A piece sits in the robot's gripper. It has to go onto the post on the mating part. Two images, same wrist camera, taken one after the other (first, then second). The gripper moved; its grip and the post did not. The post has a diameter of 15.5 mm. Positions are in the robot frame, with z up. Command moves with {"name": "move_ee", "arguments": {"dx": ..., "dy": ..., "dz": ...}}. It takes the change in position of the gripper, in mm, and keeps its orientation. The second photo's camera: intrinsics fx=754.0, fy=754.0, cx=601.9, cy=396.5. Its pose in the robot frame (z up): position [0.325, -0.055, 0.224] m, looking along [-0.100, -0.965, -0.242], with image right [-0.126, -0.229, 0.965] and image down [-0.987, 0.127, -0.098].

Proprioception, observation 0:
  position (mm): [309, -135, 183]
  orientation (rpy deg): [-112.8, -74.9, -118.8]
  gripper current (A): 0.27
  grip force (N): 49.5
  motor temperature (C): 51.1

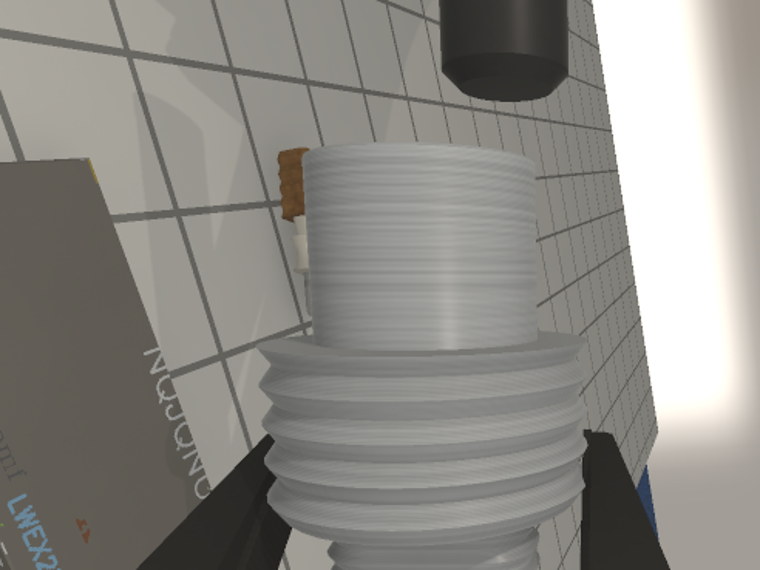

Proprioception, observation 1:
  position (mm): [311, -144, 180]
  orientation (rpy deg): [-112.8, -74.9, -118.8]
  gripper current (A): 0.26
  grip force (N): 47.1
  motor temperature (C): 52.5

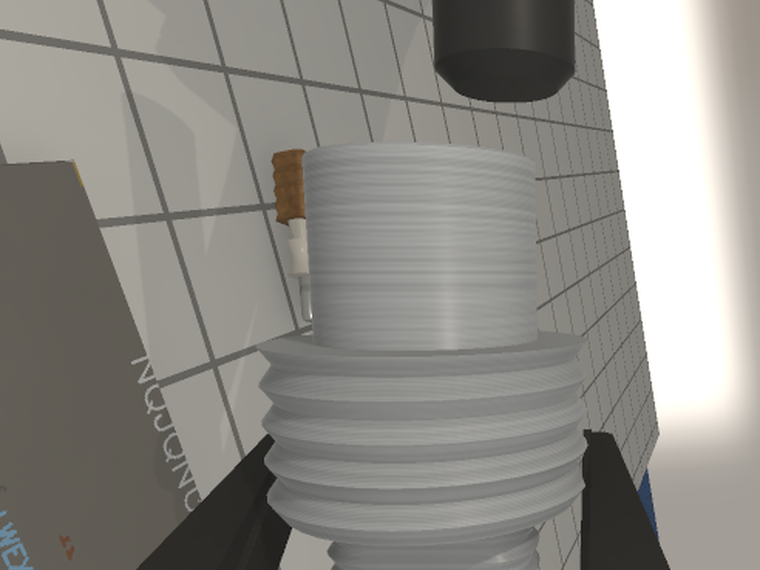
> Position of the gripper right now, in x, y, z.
[311, -144, 180]

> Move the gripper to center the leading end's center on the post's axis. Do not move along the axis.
{"name": "move_ee", "arguments": {"dx": -1, "dy": -2, "dz": 10}}

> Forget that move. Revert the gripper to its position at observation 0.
{"name": "move_ee", "arguments": {"dx": -2, "dy": 9, "dz": 3}}
